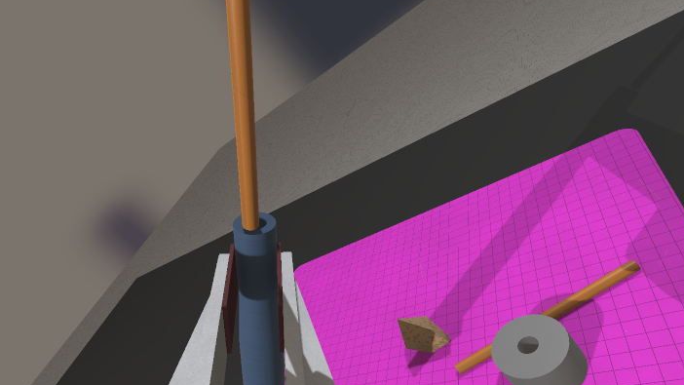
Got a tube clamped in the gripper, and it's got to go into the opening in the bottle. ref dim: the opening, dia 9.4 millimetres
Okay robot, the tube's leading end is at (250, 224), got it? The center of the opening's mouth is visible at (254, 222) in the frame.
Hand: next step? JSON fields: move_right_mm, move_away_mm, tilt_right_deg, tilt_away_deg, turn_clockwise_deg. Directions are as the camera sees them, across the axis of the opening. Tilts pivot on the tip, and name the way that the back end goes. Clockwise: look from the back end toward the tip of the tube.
{"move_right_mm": 1.4, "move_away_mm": 3.4, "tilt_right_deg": 0, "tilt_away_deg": 8, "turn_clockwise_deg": 0}

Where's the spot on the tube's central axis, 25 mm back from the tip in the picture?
(247, 168)

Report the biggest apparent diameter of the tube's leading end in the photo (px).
17 px

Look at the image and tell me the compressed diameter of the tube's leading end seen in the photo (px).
11 px

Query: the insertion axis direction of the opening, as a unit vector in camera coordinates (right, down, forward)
[0.03, 0.86, 0.50]

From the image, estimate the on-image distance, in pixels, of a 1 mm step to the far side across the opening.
1.4

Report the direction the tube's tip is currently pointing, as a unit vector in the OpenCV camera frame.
[0.02, 0.78, 0.62]

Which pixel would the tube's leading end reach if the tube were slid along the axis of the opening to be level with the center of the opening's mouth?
(251, 227)
